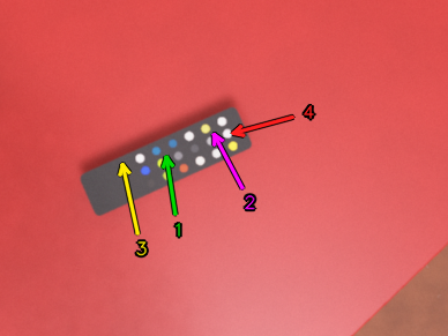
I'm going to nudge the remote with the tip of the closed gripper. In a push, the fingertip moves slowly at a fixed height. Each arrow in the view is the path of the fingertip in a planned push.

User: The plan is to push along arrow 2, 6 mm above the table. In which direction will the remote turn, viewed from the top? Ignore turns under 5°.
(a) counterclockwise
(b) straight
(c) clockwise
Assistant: a
